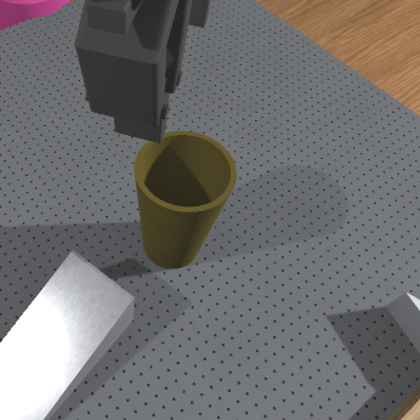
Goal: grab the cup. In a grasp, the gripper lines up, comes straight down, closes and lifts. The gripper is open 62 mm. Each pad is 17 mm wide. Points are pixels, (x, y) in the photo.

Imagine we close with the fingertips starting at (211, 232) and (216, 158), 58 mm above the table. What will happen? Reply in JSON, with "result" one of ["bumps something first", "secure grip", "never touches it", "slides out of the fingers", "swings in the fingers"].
{"result": "bumps something first"}
